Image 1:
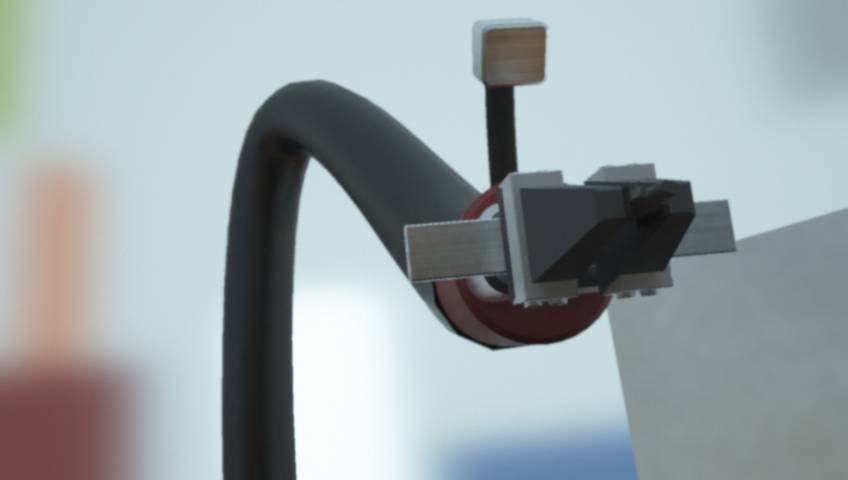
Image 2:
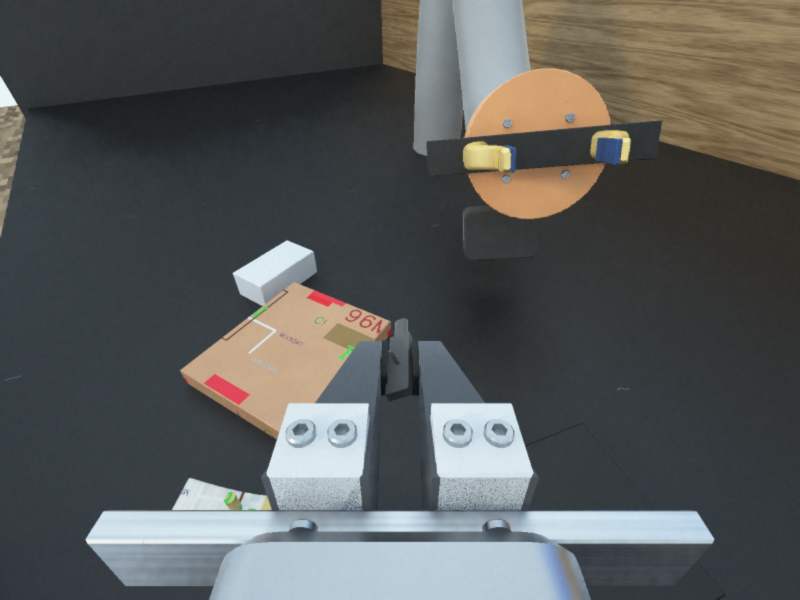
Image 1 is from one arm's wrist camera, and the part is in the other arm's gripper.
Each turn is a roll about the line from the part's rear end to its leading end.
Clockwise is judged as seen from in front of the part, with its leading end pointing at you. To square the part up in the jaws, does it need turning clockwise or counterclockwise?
Counterclockwise

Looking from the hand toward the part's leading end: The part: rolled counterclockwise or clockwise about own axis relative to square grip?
Counterclockwise
